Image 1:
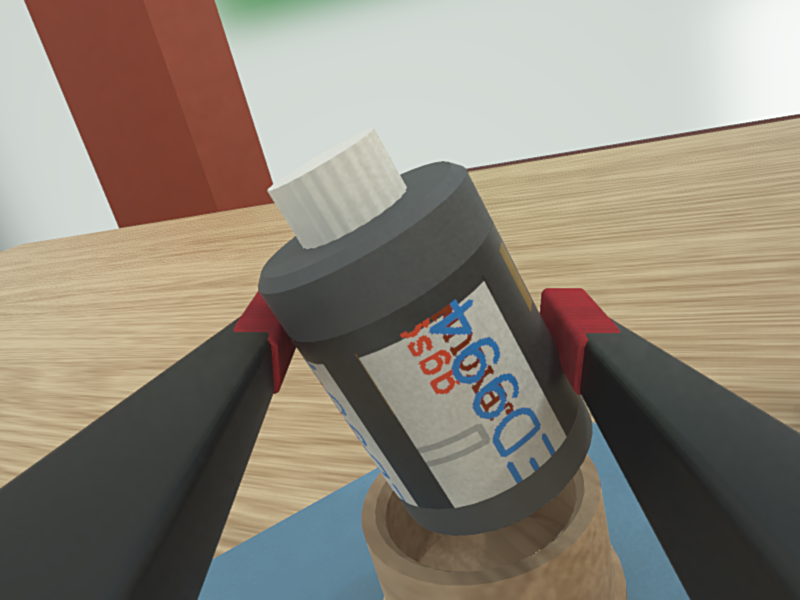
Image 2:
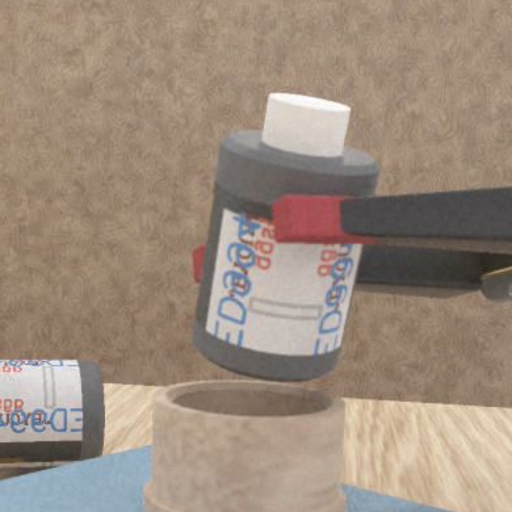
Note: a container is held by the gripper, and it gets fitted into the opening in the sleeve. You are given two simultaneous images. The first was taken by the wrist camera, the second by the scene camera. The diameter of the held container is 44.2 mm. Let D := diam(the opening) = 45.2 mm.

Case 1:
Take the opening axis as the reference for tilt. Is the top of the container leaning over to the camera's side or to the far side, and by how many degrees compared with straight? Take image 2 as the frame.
To the camera's side, 13 degrees.

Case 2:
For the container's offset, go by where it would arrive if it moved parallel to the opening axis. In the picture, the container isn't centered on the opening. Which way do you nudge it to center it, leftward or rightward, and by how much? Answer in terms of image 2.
Leftward, 3.8 mm

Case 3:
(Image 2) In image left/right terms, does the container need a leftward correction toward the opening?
Yes

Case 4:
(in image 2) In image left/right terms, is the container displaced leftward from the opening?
No

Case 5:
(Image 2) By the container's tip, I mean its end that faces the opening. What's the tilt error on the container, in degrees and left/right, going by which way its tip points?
7° left

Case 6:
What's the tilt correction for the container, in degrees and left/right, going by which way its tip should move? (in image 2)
7° right

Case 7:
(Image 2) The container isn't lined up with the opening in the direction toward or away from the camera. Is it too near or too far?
Too far
